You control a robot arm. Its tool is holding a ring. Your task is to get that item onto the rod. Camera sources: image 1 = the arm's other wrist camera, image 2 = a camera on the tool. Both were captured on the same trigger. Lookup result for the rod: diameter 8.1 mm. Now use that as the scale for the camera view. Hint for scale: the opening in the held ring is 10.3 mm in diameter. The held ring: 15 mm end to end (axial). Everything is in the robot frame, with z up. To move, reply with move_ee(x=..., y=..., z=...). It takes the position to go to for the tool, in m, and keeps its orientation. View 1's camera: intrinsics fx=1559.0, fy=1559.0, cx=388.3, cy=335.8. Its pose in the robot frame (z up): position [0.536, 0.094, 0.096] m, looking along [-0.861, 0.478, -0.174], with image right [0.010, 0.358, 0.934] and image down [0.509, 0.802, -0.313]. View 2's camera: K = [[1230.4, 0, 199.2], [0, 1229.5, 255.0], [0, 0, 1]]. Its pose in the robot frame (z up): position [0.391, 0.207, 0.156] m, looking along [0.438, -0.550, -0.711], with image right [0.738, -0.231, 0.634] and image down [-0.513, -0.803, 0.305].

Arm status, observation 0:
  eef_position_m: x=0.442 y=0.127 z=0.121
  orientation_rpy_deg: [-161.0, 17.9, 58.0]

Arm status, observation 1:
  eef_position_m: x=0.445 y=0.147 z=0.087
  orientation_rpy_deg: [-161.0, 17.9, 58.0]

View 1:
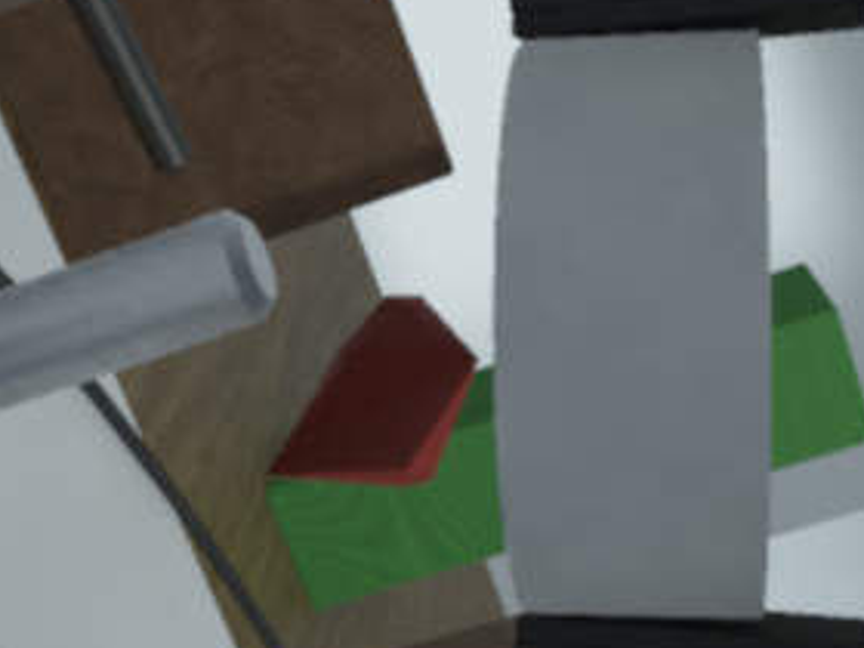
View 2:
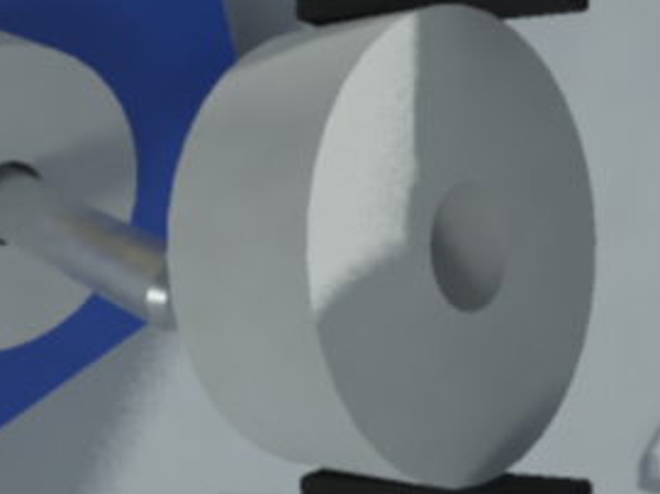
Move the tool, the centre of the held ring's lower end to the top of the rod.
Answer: move_ee(x=0.439, y=0.138, z=0.071)

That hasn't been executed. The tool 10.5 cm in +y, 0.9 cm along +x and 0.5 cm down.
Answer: move_ee(x=0.454, y=0.252, z=0.082)

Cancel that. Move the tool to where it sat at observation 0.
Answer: move_ee(x=0.442, y=0.127, z=0.121)
